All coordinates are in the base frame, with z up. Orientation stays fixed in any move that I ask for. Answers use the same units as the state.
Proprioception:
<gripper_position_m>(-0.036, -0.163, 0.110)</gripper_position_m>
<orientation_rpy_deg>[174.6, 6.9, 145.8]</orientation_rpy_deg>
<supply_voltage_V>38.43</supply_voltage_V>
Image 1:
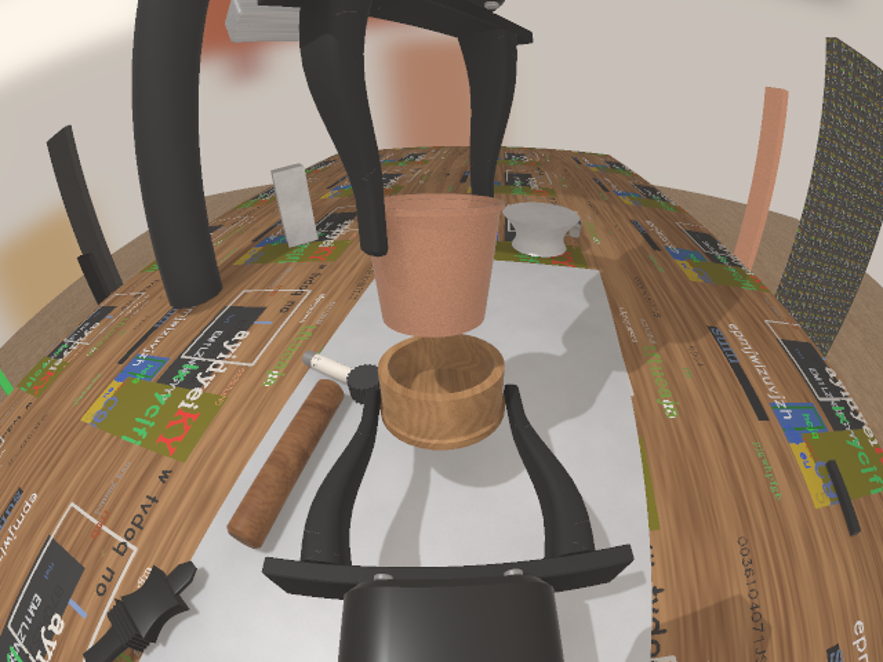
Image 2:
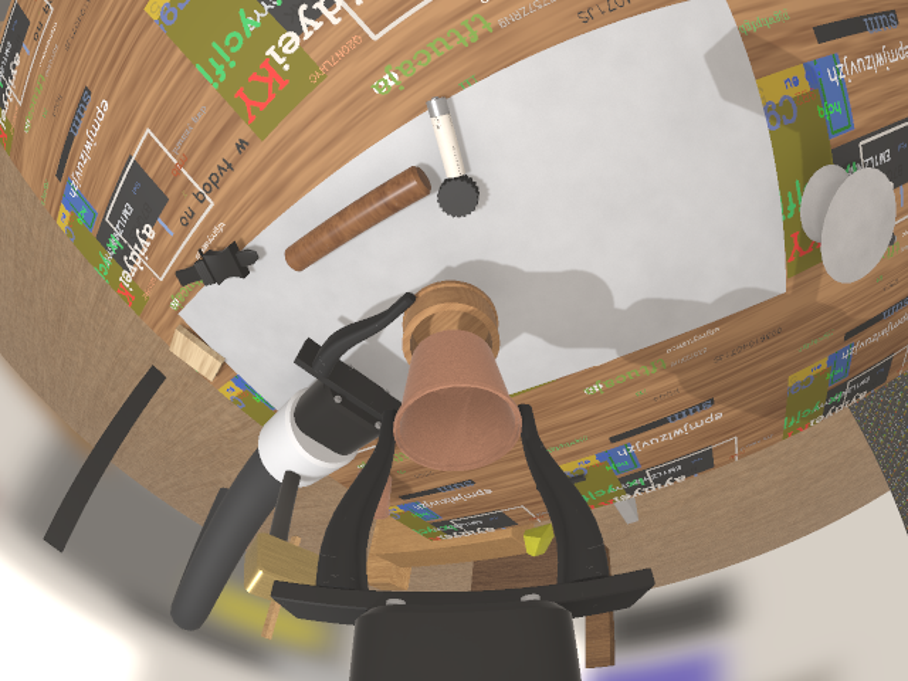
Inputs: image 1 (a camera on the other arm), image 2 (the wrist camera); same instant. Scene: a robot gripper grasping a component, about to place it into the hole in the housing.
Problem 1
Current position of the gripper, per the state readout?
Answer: (-0.036, -0.163, 0.110)
